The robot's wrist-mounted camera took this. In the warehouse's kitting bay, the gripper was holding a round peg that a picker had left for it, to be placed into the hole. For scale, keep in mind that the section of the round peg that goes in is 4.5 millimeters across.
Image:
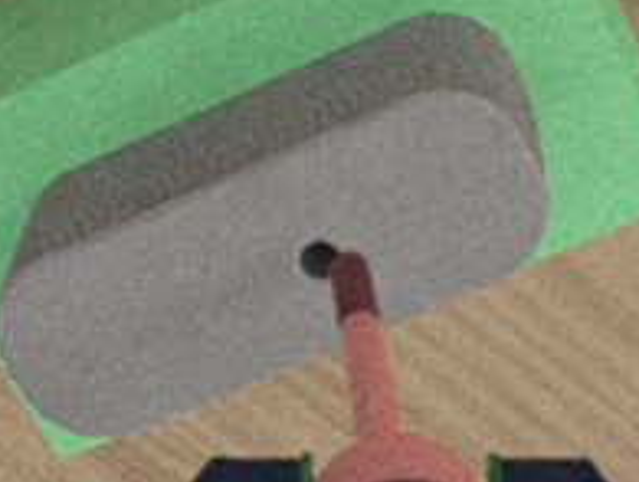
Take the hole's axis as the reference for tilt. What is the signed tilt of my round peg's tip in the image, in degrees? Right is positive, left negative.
-4.6°
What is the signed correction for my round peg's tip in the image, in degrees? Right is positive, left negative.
4.6°
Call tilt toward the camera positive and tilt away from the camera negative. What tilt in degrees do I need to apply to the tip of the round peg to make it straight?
+7.8°
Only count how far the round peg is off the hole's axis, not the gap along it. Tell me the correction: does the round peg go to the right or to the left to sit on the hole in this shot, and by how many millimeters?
To the left, 3.4 millimeters
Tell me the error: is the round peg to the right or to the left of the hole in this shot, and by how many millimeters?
To the right, 3.4 millimeters
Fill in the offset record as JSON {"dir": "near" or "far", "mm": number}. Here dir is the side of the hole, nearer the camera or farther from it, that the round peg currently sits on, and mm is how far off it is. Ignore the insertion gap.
{"dir": "near", "mm": 4.6}
